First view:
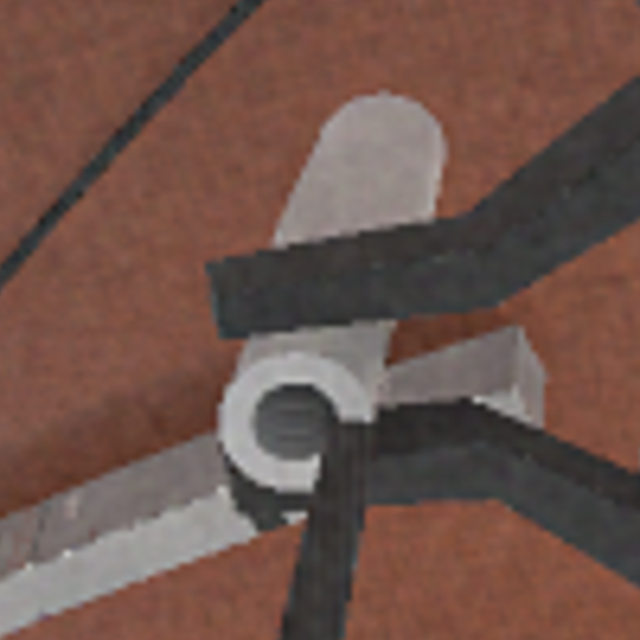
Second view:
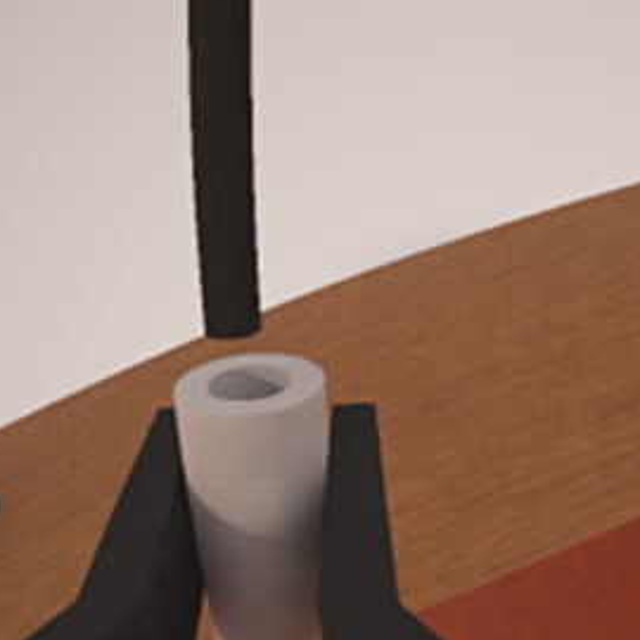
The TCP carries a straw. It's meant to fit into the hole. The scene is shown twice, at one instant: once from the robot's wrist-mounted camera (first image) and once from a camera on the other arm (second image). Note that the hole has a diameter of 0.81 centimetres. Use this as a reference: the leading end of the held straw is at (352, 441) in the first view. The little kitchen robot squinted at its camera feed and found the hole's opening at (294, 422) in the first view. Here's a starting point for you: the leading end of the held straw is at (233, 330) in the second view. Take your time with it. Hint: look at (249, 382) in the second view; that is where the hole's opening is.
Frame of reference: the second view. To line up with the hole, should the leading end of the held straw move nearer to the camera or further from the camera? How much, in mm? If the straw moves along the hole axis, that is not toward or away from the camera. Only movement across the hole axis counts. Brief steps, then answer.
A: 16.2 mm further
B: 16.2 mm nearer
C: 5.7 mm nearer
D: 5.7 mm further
The second view: tip at (233, 330), hole at (249, 382)
The first view: tip at (352, 441), hole at (294, 422)
Let g be the gap along the axis, d the offset away from the second view's camera, and s the offset to the right in the second view
s ≈ -1.0 mm
In the second view it looks 4.3 mm out along the axis: 0.92 g + 0.39 d = 4.3
In the first view it looks 5.4 mm across the axis (right is positive): -0.86 d - 0.51 s = 5.4
Solving: g = 7.1 mm, d = -5.7 mm
=> D

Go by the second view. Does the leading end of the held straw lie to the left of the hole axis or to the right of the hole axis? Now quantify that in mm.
Left, 1.0 mm

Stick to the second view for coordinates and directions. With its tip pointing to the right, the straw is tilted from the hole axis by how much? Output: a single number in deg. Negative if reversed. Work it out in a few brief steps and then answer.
Tip at (233, 330)
20 mm back along its center line: (220, 78)
If it were straight, that would be at (220, 78)
The difference has a component of 0.0 px to the right
At about 13.59 px/mm, that's 0.0 / 13.59 = 0.0 mm
Its tail end leans asin(0.0 / 20) = 0° that way
=> 0
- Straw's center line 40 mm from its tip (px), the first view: (314, 621)
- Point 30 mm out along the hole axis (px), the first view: (260, 541)
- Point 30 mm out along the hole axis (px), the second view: (233, 42)
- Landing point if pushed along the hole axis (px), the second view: (240, 409)
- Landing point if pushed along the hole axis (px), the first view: (357, 416)
